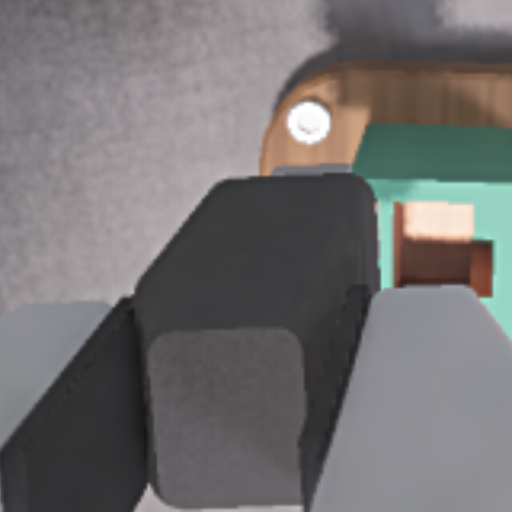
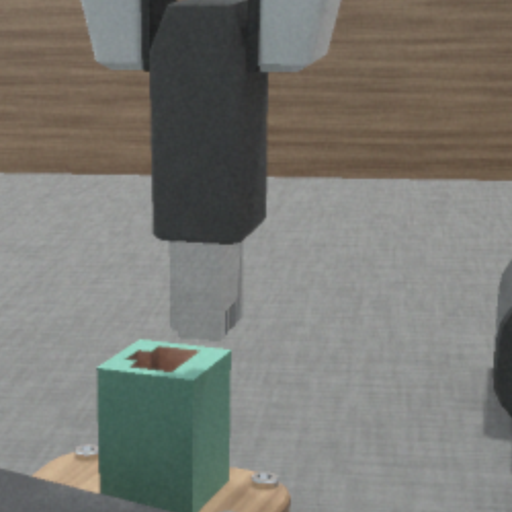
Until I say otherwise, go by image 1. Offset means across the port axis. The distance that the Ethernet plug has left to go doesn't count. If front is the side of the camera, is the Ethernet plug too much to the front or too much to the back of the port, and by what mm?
Too much to the front, 3.6 mm.
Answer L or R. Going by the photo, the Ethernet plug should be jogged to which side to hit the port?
R
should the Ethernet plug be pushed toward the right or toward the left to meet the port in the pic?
toward the right
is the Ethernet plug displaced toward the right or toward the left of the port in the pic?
toward the left
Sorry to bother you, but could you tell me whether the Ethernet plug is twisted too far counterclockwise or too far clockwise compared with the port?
Counterclockwise
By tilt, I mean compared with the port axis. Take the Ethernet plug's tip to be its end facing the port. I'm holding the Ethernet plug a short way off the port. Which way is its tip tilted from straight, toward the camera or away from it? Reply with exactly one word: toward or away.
away
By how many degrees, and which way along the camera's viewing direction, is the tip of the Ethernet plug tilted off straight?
3° away from the camera
